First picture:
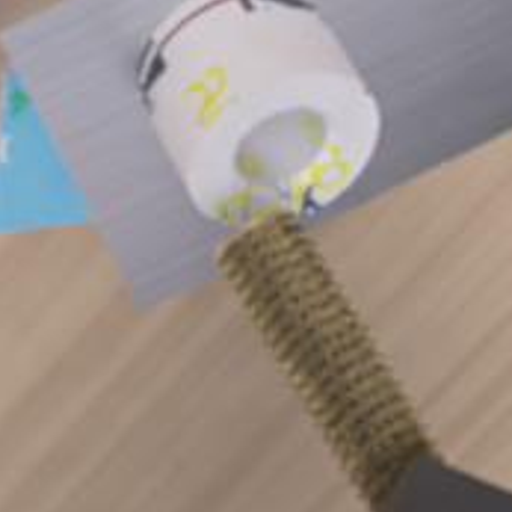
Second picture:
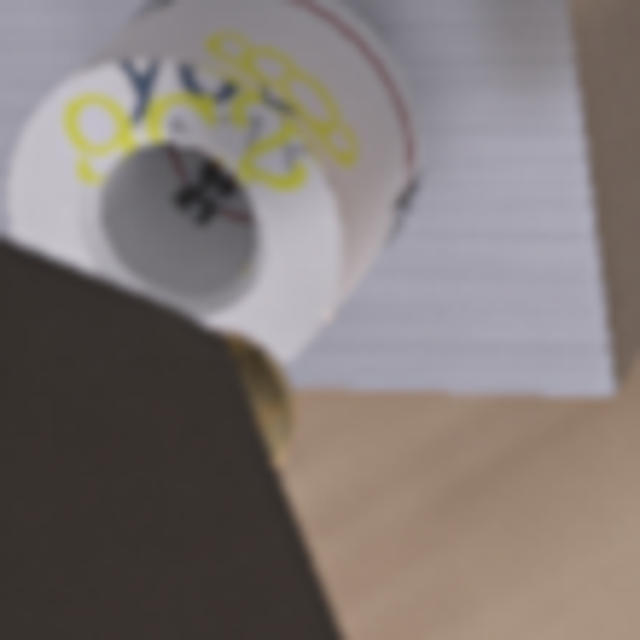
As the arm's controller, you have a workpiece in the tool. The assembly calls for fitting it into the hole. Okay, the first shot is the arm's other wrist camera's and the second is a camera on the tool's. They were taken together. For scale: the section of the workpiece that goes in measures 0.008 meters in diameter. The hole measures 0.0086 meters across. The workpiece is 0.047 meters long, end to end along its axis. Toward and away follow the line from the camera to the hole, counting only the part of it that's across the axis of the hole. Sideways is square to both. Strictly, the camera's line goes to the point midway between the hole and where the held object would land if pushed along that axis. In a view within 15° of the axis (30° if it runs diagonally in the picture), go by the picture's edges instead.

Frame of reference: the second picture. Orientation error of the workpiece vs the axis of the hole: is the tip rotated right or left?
right
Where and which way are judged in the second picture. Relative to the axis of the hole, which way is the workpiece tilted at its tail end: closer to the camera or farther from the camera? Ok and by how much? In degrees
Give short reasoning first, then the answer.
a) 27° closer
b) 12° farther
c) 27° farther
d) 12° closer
Tip at (225, 408)
10 mm back along its center line: (125, 426)
If it were straight, that would be at (146, 504)
The difference has a component of 36.9 px closer to the camera
At about 17.92 px/mm, that's 36.9 / 17.92 = 2.1 mm
Its tail end leans asin(2.1 / 10) = 12° that way, so its tip points farther from the camera
Answer: d
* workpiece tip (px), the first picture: (253, 234)
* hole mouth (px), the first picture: (284, 152)
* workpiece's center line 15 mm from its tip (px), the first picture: (347, 388)
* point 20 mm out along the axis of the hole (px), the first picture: (379, 317)
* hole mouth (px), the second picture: (172, 226)
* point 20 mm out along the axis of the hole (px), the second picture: (11, 401)
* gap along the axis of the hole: 10.4 mm
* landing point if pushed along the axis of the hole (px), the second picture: (300, 316)
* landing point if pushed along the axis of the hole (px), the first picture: (206, 148)
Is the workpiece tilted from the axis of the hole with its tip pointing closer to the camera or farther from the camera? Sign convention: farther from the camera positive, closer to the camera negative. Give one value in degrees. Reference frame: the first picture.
-21
